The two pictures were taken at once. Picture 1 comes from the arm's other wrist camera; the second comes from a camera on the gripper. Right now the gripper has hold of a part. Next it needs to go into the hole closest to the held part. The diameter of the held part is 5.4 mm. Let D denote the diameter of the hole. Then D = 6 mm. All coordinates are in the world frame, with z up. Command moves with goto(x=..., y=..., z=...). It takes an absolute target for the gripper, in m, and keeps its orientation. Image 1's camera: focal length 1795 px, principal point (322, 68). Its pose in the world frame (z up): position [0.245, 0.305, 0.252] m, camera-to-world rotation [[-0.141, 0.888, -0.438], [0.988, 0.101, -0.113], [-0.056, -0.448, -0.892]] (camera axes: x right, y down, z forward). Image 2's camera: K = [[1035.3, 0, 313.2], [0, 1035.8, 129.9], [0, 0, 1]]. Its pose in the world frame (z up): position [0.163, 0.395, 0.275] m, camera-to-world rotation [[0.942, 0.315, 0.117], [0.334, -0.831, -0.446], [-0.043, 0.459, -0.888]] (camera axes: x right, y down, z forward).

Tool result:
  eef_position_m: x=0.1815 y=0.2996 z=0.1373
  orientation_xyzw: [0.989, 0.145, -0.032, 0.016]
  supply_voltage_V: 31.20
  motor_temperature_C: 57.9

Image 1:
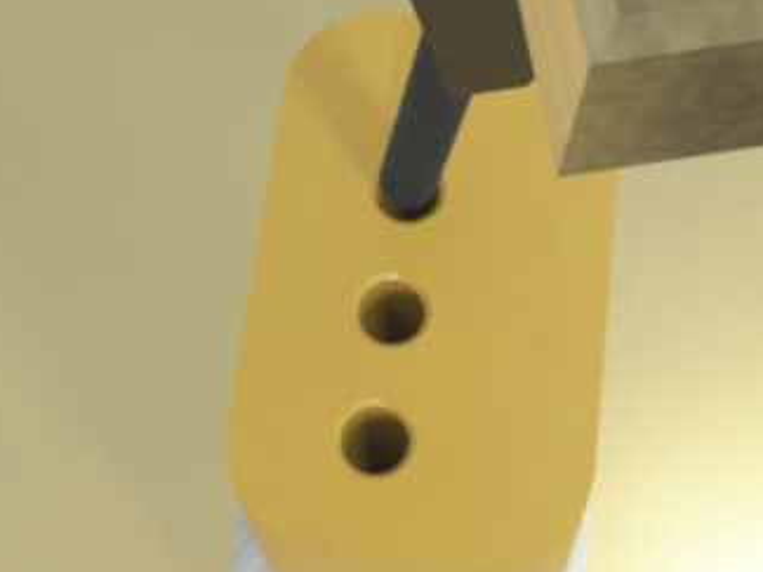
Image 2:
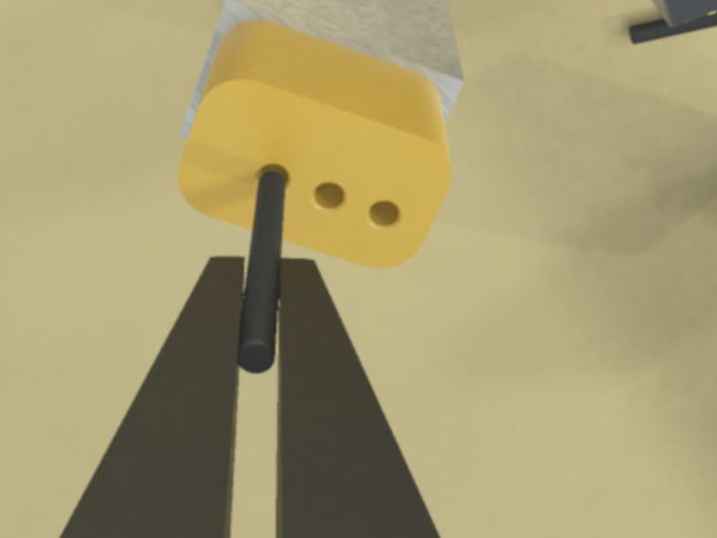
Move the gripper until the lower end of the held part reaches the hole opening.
goto(x=0.1815, y=0.2996, z=0.1356)
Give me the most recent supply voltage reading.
31.20 V
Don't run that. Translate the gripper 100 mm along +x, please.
goto(x=0.2815, y=0.2996, z=0.1373)
